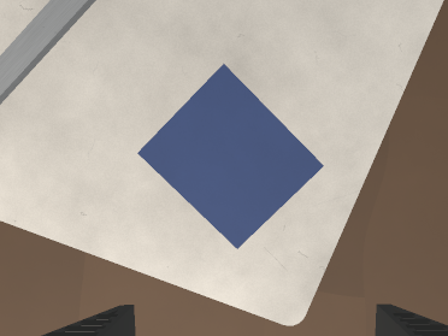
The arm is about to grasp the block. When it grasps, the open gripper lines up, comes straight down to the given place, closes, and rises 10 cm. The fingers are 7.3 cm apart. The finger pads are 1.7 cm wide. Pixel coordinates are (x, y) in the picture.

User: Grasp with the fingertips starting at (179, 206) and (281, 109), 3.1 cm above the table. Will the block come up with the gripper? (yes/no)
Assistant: yes
